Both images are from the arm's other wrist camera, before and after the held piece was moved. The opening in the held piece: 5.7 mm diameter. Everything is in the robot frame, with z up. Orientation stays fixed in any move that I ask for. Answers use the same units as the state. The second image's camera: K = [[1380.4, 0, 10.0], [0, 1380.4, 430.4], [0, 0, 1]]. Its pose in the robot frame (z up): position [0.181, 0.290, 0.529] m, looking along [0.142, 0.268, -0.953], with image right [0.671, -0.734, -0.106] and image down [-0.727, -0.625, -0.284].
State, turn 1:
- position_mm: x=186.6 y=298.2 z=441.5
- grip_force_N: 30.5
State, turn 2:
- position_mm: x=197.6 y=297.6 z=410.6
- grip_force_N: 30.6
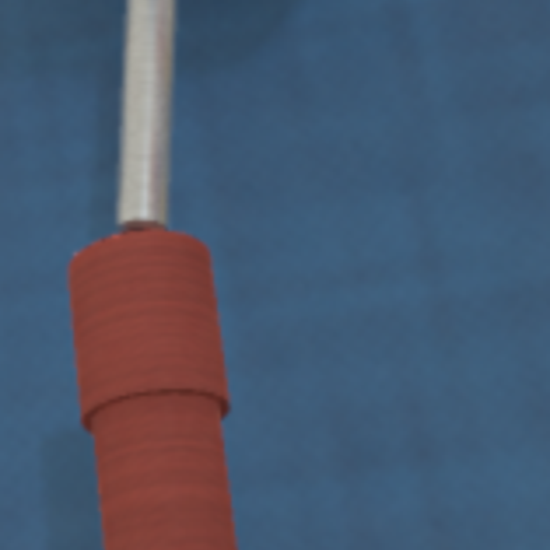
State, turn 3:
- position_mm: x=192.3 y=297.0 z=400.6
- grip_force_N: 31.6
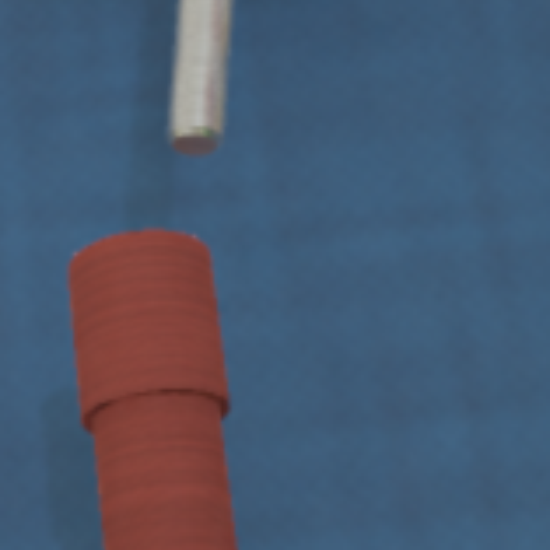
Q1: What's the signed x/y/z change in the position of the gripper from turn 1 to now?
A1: x=5.7 y=-1.2 z=-40.9
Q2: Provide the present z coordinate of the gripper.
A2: 400.6
